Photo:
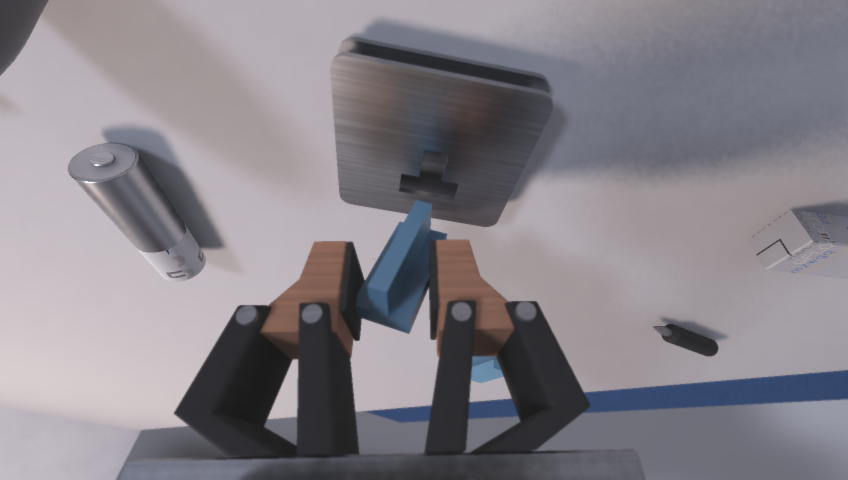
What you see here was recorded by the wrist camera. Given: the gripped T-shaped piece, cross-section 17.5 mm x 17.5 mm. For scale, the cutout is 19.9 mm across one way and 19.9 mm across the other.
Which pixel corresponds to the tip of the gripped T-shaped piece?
(423, 221)
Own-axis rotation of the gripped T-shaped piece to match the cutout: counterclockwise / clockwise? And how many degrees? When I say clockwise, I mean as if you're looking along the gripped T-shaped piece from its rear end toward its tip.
Clockwise, 8°
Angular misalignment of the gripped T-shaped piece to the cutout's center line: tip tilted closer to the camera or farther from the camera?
Farther
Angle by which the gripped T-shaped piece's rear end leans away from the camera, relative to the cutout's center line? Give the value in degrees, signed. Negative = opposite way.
-6
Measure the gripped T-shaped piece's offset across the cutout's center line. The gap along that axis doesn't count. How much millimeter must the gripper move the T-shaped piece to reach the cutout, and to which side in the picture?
0.7 mm to the right
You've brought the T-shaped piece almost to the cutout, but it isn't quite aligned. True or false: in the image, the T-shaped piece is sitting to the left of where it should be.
True
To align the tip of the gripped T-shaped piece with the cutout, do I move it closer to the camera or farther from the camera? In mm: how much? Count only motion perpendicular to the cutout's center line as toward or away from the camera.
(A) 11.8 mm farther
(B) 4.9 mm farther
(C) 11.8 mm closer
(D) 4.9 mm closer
C
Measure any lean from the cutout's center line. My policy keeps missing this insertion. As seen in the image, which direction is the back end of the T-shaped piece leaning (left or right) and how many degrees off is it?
Left, 14 degrees
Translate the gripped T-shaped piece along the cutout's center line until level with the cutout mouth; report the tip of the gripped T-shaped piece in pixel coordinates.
(426, 199)
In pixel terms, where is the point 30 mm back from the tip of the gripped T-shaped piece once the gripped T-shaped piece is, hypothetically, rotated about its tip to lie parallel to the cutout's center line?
(412, 301)
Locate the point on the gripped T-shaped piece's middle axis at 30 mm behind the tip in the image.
(388, 290)
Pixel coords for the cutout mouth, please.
(431, 175)
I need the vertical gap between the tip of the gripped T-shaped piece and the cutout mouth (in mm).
10.2 mm
